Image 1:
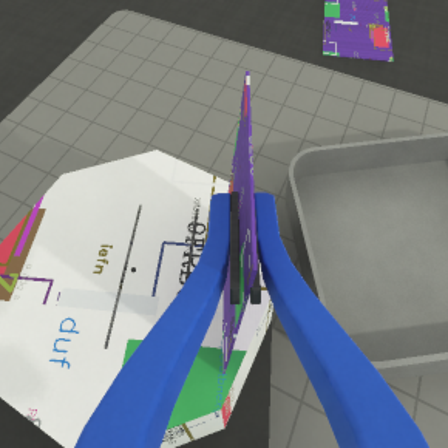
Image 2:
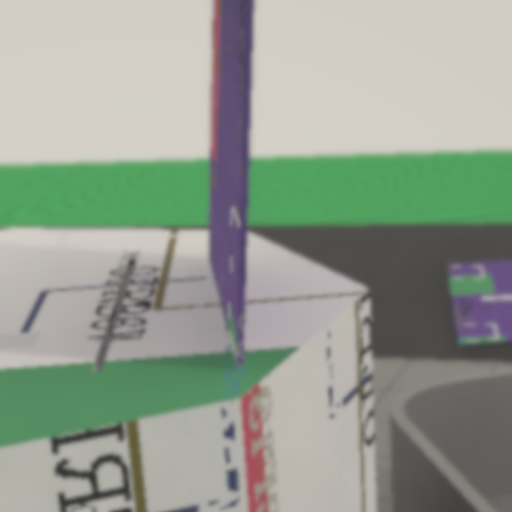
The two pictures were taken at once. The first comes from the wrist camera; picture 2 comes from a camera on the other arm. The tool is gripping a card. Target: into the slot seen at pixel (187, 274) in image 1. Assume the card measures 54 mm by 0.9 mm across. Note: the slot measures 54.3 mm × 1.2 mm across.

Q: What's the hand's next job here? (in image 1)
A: Tilt the card's rear end 5 degrees left, pivoting on its leading end. Roll it 5 degrees clockwise, as seen from its rear end. Shift the card 12.7 mm left and 7.6 mm to the far side. Then push it straight in.
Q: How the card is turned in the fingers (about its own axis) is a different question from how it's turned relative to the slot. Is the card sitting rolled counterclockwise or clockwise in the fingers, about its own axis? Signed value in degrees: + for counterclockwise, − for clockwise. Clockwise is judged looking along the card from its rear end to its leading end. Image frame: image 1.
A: 0
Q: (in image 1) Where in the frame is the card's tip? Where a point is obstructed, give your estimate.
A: (224, 288)
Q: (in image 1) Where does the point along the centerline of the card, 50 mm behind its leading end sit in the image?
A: (236, 225)
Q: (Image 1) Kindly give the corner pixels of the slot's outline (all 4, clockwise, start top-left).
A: (195, 211), (198, 211), (177, 352), (174, 352)
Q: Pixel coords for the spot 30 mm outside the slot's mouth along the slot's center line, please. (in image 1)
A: (179, 239)
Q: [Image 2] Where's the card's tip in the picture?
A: (223, 304)
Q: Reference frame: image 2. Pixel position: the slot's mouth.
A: (117, 307)
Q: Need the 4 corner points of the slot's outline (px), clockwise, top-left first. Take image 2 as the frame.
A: (128, 260), (136, 259), (103, 367), (92, 368)
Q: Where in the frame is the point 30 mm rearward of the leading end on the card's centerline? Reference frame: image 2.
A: (229, 59)
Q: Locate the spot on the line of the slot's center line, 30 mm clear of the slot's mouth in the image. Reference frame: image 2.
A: (91, 71)
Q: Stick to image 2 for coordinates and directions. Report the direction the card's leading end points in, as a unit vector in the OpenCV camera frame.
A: [0.00, 0.90, 0.44]
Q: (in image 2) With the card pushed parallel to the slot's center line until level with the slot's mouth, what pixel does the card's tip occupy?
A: (223, 307)
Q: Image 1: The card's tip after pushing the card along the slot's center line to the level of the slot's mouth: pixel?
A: (224, 289)
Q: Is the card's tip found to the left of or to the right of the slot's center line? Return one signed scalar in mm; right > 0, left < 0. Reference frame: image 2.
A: 14.0
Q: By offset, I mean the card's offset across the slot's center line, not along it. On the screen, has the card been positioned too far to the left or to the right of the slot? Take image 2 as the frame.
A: It has been positioned too far to the right.
